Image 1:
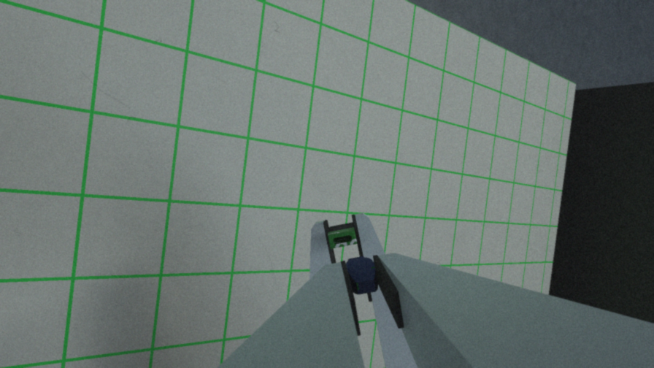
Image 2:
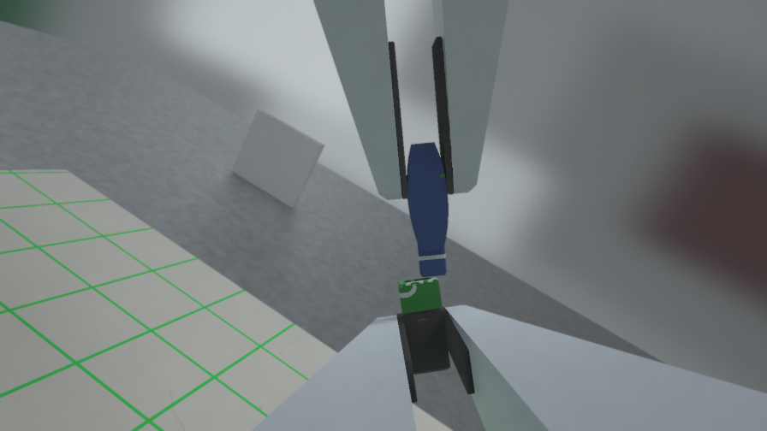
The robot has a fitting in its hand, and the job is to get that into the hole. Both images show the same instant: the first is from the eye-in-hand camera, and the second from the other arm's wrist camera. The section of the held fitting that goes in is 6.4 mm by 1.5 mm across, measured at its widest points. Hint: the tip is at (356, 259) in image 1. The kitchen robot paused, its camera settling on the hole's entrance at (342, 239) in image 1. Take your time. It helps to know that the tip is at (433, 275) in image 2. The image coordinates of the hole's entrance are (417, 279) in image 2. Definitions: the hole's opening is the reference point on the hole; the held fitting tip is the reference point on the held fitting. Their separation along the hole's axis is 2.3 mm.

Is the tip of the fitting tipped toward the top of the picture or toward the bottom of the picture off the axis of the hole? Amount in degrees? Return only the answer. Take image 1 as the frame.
2 degrees up
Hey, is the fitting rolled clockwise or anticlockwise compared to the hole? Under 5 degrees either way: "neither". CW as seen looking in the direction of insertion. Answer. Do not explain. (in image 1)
neither
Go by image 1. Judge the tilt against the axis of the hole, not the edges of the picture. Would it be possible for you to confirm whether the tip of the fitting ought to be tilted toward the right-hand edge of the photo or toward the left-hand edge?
It ought to be tilted toward the right-hand edge.
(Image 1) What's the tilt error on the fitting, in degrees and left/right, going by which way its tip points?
3° left
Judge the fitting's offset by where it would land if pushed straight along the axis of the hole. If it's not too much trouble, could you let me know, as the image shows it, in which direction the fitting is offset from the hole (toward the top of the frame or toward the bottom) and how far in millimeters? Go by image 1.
Toward the bottom of the frame, 6.8 mm
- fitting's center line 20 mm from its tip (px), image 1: (361, 275)
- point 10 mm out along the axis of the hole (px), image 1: (342, 244)
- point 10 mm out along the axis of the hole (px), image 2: (411, 241)
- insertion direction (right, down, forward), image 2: [0.15, 0.99, 0.09]
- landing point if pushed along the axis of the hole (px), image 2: (434, 284)
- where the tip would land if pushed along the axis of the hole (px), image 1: (355, 257)
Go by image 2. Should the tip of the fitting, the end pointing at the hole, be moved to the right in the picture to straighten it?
Yes
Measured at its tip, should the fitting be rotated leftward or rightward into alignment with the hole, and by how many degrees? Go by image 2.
Rightward, 3°
